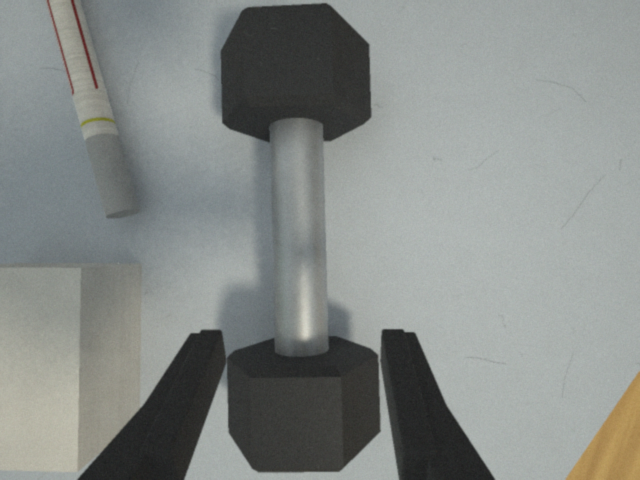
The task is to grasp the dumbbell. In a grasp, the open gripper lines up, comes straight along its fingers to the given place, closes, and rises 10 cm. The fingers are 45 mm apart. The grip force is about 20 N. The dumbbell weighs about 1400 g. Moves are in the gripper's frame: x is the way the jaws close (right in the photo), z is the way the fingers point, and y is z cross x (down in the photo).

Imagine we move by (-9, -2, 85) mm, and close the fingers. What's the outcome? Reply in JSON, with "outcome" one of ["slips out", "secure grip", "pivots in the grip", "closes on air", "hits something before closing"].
{"outcome": "secure grip"}

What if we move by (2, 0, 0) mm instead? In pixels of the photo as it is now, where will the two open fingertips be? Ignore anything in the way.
(232, 346) and (388, 345)

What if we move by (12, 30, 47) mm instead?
(288, 331) and (394, 331)

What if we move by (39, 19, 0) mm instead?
(357, 394) and (507, 395)

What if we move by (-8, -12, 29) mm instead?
(217, 263) and (348, 261)

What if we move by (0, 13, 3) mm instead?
(232, 371) and (377, 371)

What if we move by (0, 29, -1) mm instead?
(235, 422) and (377, 423)
